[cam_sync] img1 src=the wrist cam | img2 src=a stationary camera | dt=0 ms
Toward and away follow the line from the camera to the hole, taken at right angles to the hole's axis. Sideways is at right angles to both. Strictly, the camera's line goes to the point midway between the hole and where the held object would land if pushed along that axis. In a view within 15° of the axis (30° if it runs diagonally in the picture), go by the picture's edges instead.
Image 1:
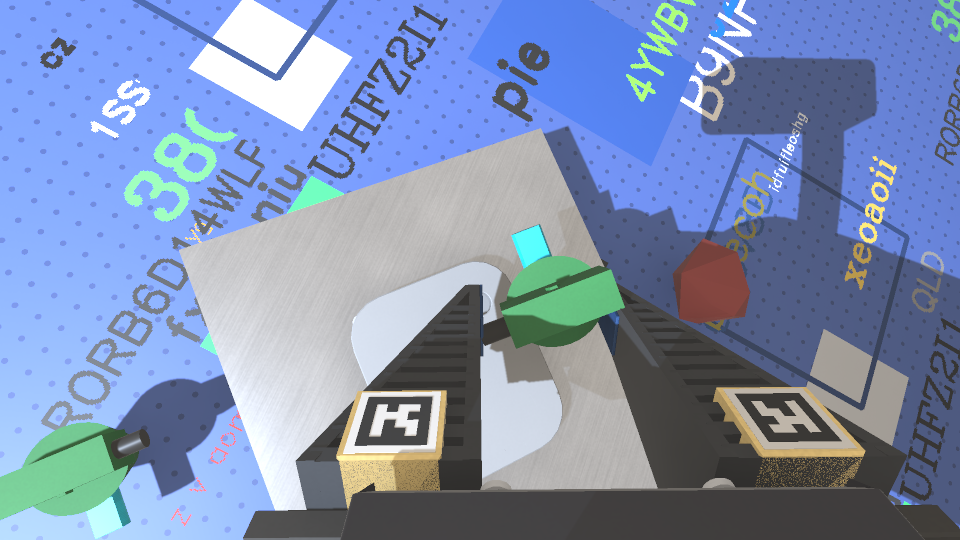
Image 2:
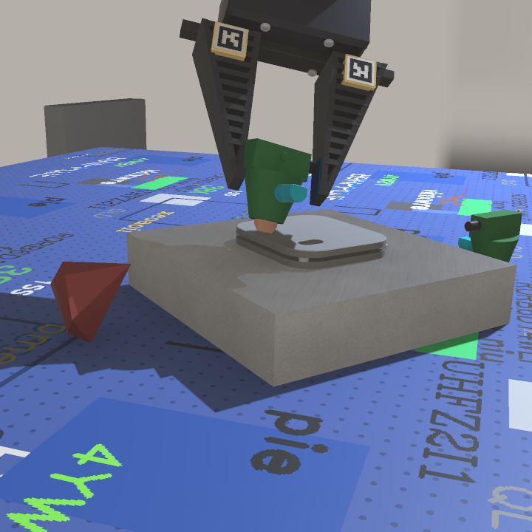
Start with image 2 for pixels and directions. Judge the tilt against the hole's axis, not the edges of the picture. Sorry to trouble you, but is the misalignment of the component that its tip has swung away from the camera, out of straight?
No

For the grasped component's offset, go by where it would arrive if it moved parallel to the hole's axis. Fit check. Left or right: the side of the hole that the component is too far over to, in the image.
Left

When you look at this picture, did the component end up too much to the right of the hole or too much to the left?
left

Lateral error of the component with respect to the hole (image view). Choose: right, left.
Left

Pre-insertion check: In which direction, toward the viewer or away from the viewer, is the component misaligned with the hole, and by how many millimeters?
Toward the viewer, 10 mm

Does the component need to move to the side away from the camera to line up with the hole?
Yes

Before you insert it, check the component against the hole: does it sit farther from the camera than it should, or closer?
Closer

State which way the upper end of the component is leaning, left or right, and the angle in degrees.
Right, 7.9 degrees

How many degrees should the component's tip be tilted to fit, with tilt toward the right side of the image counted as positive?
7.9°

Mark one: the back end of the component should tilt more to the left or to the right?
left
